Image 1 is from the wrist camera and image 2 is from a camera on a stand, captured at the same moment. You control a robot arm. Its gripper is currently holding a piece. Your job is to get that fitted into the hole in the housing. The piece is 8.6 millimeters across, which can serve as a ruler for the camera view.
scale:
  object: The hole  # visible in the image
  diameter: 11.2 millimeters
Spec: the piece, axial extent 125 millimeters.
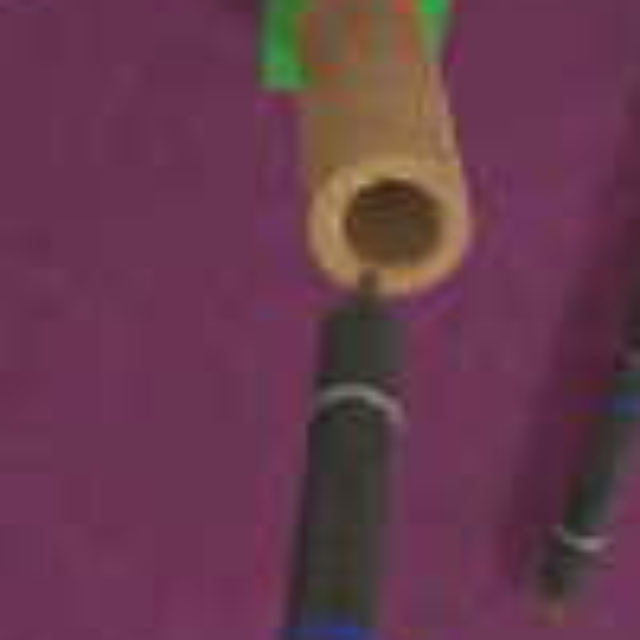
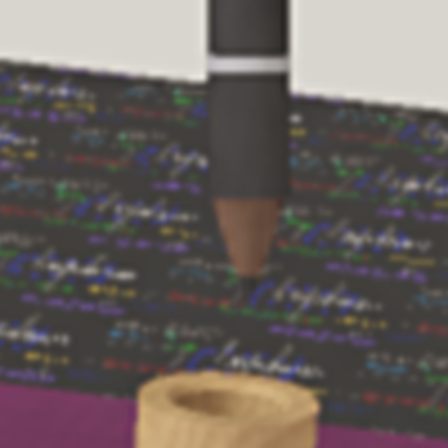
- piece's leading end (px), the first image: (369, 270)
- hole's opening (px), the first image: (390, 226)
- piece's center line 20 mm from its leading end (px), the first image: (356, 396)
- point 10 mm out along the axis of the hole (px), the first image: (397, 274)
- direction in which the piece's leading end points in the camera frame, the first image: [0.11, -0.69, 0.72]
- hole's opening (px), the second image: (228, 398)
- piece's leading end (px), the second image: (248, 300)
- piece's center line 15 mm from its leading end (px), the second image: (248, 152)
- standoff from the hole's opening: 10 mm
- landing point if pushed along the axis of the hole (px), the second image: (242, 392)
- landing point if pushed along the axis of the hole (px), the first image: (363, 224)
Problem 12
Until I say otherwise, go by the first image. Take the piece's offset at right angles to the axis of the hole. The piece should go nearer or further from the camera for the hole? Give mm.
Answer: Further, 1 mm.
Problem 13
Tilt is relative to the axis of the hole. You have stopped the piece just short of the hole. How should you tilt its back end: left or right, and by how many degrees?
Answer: Right, 8°
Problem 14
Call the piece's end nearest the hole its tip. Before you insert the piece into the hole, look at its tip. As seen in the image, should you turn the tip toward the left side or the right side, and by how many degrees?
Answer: The left side, 8 degrees
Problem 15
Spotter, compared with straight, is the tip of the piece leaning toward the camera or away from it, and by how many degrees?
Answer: Toward the camera, 6°
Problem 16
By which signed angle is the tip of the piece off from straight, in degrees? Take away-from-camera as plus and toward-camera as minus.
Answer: -6°
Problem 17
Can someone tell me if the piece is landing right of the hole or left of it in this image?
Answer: It's landing left of it.
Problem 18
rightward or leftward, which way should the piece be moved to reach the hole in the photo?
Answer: rightward
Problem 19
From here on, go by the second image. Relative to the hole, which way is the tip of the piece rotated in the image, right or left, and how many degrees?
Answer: Right, 4 degrees
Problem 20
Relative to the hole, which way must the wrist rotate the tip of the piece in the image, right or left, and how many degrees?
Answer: Left, 4 degrees
